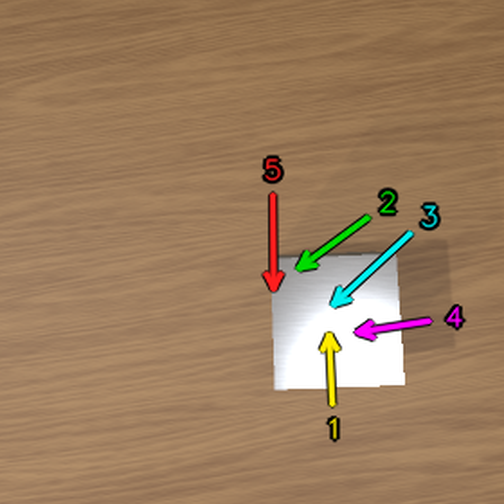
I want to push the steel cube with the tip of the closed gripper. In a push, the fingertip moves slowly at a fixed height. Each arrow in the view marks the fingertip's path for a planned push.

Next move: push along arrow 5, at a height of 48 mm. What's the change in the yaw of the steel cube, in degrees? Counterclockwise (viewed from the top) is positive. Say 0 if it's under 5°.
21
